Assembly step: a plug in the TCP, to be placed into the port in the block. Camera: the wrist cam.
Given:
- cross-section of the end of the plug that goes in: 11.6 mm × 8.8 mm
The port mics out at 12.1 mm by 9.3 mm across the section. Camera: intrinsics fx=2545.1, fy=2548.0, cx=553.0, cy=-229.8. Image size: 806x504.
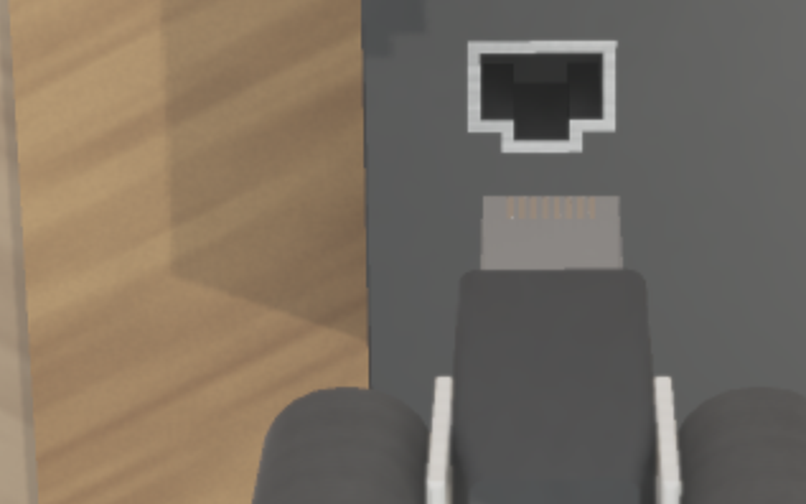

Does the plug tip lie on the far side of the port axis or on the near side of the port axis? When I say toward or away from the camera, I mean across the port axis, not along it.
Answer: far side

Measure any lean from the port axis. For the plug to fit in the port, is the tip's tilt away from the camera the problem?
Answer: No

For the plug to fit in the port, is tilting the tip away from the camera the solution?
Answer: Yes
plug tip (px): (550, 228)
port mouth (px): (541, 86)
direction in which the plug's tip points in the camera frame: [-0.01, -0.36, 0.93]
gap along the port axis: 30 mm
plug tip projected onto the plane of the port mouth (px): (546, 92)
